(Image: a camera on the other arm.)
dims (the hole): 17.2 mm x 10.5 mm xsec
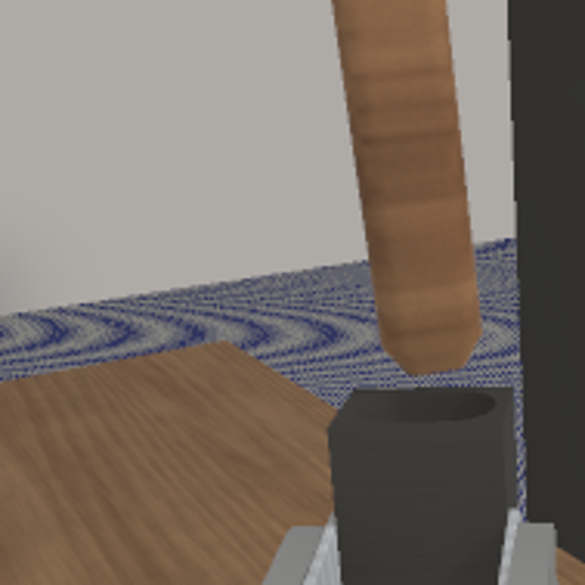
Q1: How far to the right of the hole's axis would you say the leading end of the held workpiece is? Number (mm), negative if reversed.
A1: 2
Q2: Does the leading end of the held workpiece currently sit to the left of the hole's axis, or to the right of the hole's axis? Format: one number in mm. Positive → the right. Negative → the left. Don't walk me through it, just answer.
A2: 2
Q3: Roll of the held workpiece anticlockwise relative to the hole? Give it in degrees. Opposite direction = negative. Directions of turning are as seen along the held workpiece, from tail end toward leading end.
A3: 18.1
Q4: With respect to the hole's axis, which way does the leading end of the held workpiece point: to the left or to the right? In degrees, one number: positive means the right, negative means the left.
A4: 3.3
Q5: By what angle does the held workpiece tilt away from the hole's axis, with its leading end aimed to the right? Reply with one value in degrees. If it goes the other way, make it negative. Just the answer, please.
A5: 3.3
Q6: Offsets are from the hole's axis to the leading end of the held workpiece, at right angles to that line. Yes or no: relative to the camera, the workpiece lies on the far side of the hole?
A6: Yes
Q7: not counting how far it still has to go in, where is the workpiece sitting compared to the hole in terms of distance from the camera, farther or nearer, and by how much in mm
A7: farther, 7 mm
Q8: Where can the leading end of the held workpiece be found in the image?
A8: [436, 367]
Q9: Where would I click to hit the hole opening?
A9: [425, 406]
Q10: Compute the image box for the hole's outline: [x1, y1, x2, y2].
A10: [352, 391, 496, 422]
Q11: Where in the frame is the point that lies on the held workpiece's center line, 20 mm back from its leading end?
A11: [416, 215]
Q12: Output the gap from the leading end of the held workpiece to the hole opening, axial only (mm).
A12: 2
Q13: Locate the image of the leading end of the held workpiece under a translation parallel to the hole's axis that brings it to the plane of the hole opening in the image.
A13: [437, 385]
